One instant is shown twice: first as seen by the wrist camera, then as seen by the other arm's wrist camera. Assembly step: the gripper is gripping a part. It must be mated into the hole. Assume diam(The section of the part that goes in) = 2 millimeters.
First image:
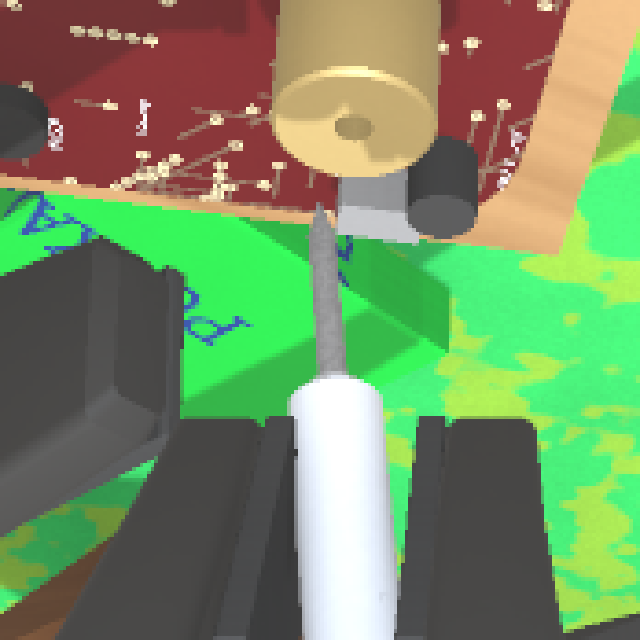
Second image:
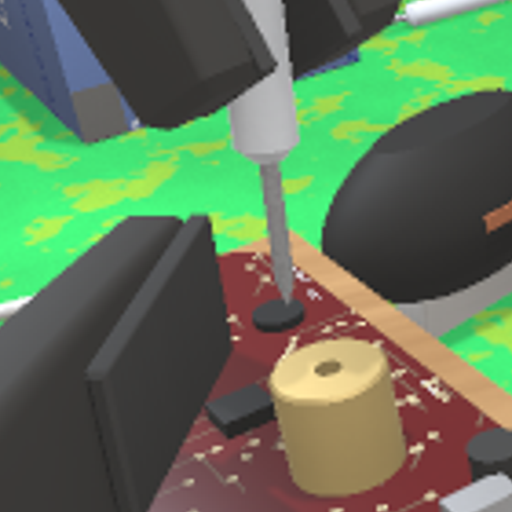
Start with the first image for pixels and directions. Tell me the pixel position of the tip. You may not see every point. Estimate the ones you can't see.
(319, 204)
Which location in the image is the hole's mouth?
(353, 127)
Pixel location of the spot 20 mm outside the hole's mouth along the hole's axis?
(341, 350)
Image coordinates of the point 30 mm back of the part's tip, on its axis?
(347, 563)
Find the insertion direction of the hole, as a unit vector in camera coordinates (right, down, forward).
[0.00, -0.85, 0.52]
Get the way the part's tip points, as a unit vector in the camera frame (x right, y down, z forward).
[-0.11, -0.84, 0.53]
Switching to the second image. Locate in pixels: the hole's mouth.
(328, 368)
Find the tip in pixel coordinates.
(287, 304)
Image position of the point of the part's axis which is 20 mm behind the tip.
(263, 119)
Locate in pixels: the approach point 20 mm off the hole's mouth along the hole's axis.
(290, 200)
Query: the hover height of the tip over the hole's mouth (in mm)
8.4 mm
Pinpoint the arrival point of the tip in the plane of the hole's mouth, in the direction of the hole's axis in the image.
(304, 372)
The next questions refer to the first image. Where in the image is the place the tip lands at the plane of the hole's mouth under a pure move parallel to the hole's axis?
(325, 114)
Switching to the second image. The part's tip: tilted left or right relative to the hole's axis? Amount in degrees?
Left, 5 degrees
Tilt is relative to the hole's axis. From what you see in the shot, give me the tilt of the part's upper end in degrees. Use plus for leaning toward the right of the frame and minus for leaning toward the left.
5°
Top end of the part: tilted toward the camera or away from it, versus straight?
Away
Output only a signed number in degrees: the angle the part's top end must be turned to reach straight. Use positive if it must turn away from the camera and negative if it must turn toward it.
-5
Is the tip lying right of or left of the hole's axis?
Left
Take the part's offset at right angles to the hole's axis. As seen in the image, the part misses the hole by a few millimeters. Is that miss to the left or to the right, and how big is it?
To the left, 2.5 mm
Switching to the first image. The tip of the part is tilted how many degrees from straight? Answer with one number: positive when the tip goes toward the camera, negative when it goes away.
-2°
